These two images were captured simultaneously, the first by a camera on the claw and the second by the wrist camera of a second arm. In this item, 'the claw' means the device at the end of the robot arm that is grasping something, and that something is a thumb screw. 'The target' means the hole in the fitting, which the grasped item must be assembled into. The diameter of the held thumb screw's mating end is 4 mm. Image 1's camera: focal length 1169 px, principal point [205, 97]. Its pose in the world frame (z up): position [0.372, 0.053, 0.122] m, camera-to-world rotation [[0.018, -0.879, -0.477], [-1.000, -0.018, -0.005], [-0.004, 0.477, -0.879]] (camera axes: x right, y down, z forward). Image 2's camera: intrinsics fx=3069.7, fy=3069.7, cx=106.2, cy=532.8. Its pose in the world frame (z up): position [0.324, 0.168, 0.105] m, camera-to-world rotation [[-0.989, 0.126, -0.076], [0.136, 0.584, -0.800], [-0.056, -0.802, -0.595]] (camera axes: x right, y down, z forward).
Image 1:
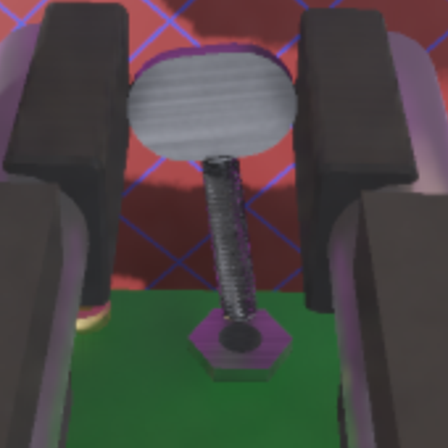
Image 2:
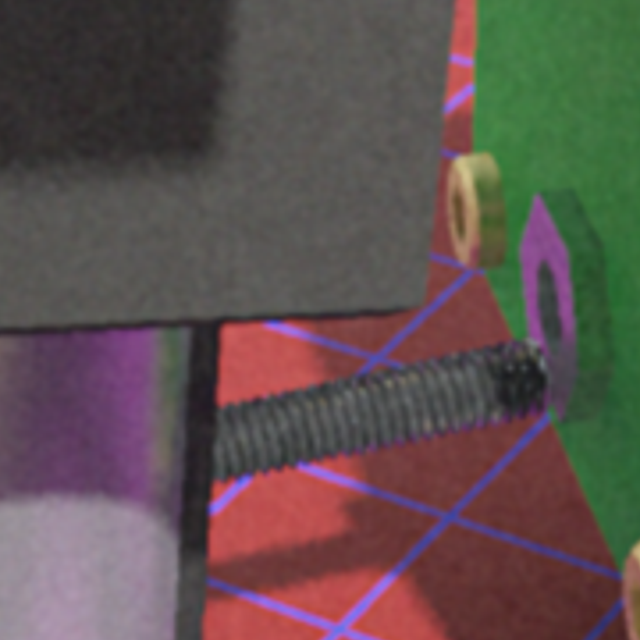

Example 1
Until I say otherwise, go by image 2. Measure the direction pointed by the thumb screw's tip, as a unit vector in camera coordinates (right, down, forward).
[0.96, -0.21, 0.18]
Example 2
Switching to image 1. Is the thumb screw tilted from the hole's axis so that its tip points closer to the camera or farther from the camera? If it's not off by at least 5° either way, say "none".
none
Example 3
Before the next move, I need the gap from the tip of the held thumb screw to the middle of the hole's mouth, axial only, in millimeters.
0.4
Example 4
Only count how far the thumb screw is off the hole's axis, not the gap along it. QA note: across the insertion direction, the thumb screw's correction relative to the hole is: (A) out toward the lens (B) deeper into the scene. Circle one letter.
A
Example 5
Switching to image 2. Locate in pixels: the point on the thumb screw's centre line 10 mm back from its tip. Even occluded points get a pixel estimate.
[342, 418]
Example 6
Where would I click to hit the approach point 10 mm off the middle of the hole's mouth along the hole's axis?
[341, 333]
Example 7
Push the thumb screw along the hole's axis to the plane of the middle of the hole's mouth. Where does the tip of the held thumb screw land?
[546, 374]
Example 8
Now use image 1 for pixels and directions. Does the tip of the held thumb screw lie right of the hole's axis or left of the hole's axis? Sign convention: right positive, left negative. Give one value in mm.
-0.2
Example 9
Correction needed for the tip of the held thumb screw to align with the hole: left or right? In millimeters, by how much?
0.2 mm right
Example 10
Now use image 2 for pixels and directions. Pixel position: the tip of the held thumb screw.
[538, 375]
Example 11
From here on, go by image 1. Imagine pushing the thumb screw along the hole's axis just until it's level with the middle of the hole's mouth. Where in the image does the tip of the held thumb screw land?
[239, 314]
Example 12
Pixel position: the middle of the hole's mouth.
[240, 337]
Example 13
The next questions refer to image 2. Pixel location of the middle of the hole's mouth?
[548, 308]
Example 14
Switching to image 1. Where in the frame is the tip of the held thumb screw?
[239, 312]
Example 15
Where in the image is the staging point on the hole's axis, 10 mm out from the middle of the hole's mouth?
[243, 260]
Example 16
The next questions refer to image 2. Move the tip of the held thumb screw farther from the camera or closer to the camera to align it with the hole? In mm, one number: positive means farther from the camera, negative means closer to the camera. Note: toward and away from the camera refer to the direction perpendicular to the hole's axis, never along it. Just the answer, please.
-2.1
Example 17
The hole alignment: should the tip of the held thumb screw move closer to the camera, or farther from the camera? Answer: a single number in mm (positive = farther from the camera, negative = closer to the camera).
-2.1
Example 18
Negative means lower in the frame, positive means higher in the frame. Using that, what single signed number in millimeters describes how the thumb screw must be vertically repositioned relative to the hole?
+3.1 mm
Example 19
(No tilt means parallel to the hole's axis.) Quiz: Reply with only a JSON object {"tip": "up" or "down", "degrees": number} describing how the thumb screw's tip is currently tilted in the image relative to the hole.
{"tip": "up", "degrees": 5}
